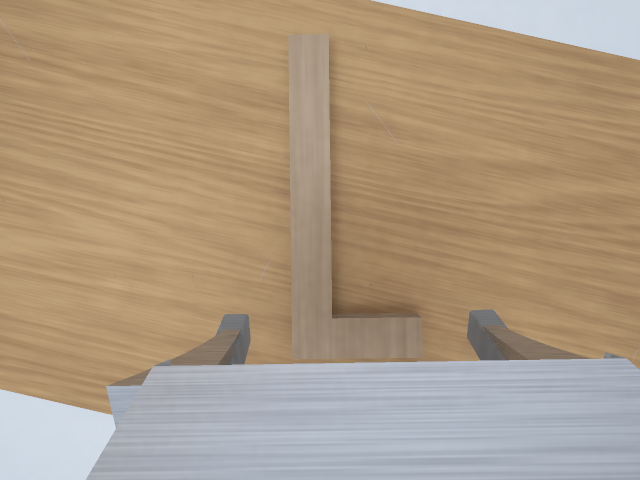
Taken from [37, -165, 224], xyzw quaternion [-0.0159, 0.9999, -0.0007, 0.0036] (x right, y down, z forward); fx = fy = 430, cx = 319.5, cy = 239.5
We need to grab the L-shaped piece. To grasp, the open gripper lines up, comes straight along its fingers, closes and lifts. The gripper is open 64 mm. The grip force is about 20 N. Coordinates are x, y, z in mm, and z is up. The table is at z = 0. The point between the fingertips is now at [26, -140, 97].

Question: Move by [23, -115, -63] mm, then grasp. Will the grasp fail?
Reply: Yes

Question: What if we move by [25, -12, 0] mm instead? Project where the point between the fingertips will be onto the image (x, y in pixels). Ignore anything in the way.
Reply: [274, 281]

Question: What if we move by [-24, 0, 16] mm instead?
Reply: [456, 341]

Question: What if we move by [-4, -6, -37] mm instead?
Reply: [361, 290]
